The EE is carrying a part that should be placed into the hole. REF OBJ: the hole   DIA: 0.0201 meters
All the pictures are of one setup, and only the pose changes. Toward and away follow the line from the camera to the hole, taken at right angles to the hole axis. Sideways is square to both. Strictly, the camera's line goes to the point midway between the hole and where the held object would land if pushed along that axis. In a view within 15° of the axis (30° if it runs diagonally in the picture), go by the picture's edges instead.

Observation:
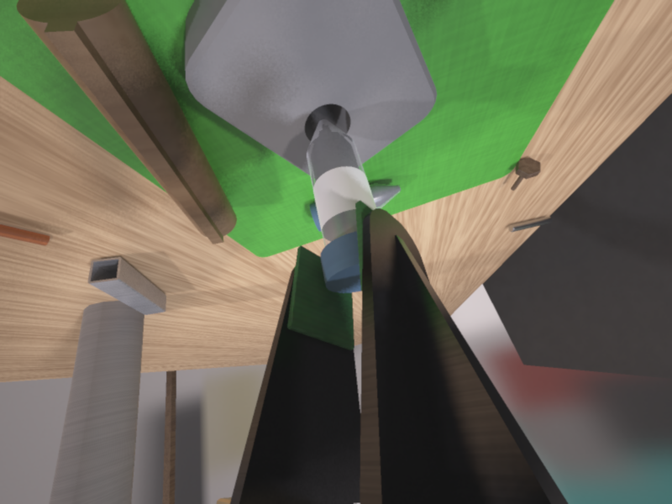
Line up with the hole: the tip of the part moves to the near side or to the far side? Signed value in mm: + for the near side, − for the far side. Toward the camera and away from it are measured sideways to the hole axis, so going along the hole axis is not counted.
-2.7

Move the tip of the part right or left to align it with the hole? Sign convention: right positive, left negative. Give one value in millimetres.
1.4

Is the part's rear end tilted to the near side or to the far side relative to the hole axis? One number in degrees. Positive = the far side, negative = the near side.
-2

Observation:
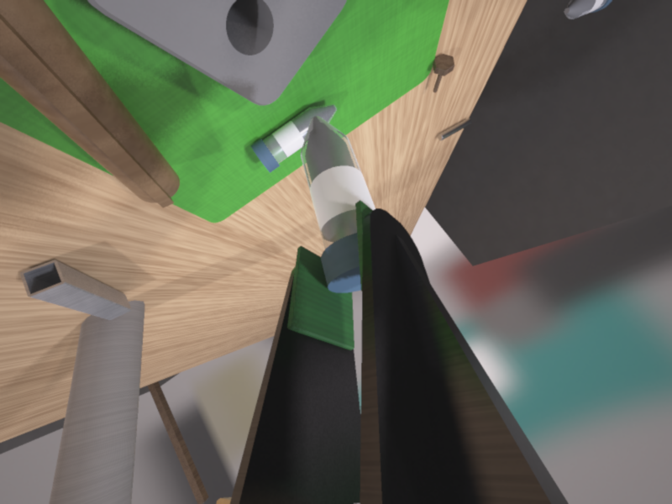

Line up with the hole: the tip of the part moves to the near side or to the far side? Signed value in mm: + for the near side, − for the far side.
11.8

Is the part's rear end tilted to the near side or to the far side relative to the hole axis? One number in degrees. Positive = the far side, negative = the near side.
-17

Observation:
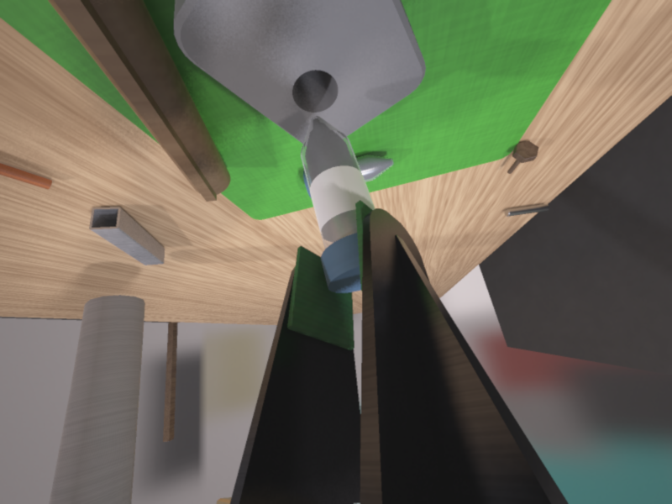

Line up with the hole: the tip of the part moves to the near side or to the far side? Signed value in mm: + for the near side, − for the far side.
-2.2

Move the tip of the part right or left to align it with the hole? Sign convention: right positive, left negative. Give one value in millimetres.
1.8

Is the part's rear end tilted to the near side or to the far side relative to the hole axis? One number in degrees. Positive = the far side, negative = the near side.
-6

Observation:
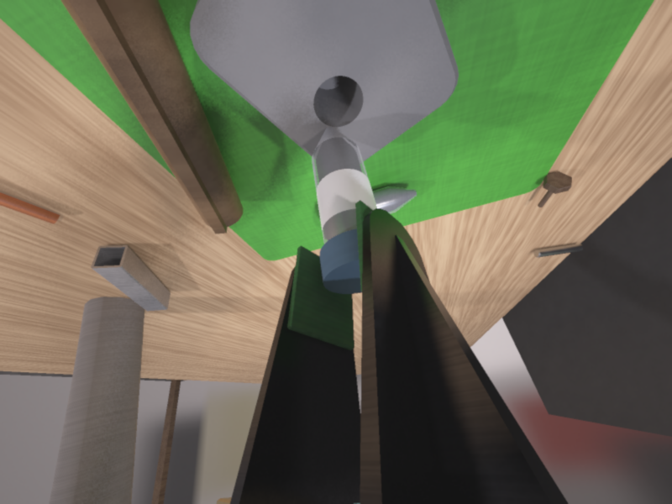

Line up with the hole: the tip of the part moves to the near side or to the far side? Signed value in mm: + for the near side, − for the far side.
9.2

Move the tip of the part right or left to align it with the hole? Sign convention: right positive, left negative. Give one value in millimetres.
6.1

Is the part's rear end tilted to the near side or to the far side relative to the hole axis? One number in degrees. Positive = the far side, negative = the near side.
0

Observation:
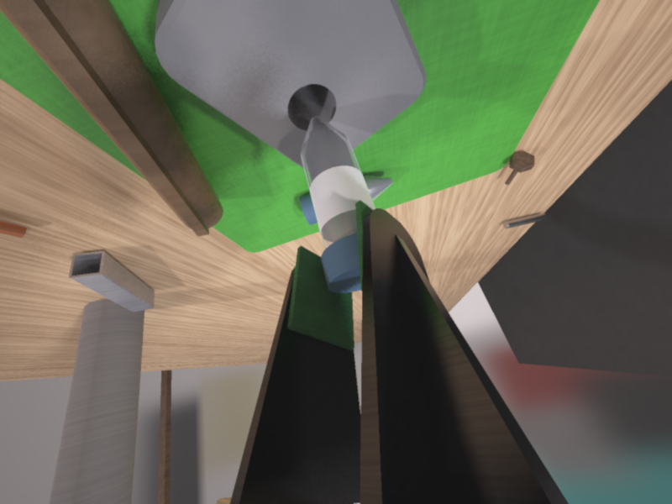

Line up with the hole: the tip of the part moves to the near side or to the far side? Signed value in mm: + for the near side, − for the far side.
2.2

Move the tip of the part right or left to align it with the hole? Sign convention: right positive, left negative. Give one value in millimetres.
0.0

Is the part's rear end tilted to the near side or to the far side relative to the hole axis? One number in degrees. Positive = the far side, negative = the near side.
0

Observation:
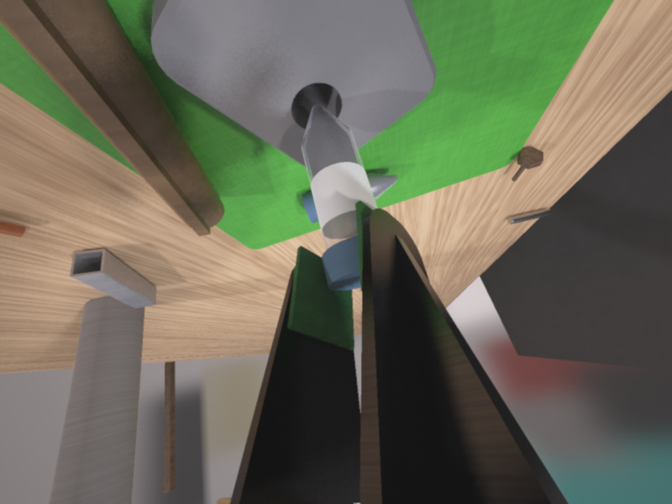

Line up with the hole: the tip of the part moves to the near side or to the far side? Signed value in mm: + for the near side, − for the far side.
0.2

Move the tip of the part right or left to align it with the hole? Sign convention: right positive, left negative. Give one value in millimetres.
-0.1

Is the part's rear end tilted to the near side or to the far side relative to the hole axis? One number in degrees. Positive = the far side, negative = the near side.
3

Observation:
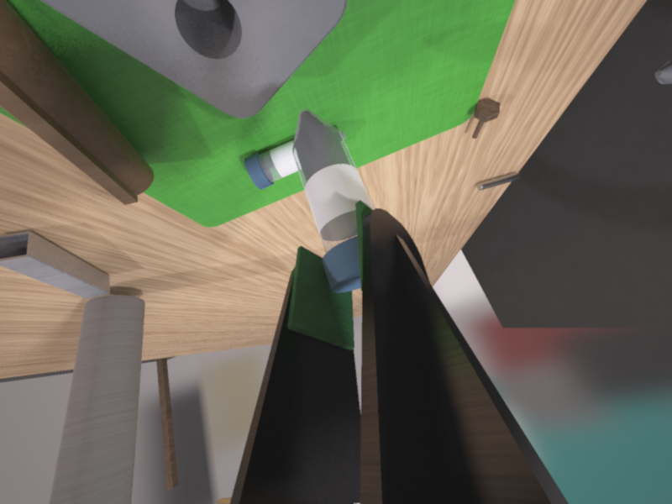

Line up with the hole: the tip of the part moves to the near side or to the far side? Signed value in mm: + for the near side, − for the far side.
22.2

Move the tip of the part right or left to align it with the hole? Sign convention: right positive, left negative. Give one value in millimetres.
-22.6

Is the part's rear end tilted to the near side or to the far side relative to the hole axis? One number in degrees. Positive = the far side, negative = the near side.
0

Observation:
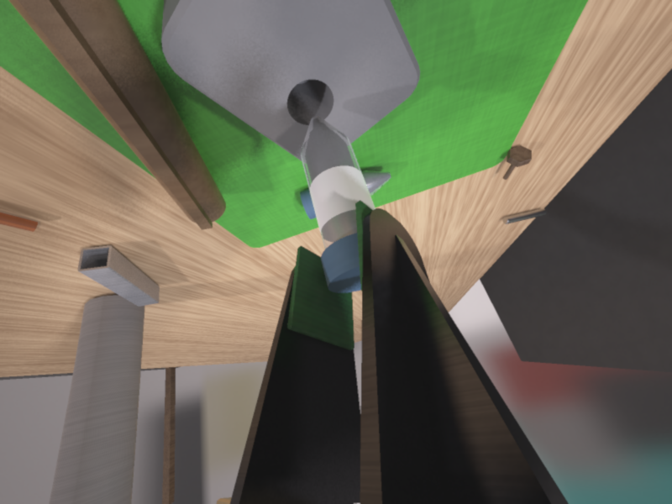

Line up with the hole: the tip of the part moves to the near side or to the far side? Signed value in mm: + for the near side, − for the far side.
0.0

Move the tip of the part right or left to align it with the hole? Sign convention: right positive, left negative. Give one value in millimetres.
0.0

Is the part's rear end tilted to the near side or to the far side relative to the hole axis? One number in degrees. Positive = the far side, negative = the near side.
0
